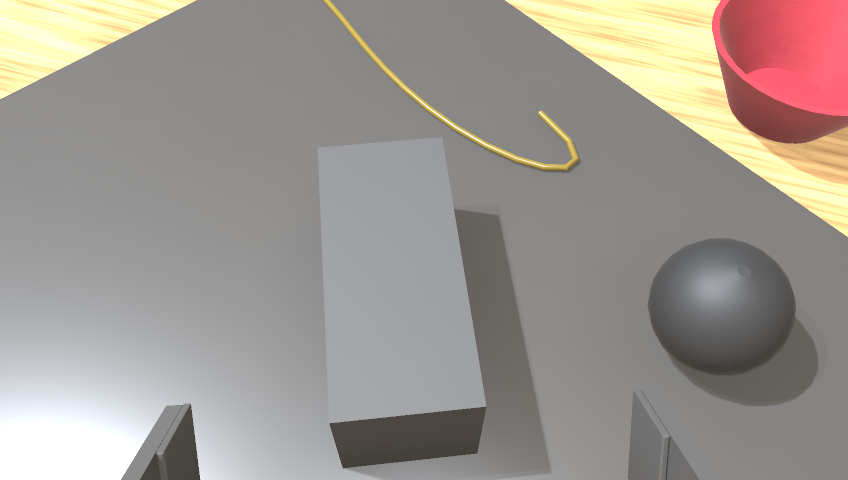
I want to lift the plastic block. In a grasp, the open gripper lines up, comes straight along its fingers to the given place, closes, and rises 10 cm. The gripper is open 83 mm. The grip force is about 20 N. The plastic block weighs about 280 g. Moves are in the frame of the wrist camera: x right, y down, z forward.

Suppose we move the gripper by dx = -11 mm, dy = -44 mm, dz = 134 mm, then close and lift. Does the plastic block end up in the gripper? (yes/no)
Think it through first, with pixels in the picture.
Open fingertips: (277, 228) and (499, 222)
Their height above the table: 59 mm
Way in: clear.
Between the pads: nothing. They close 3 mm to the side of it.
Answer: no
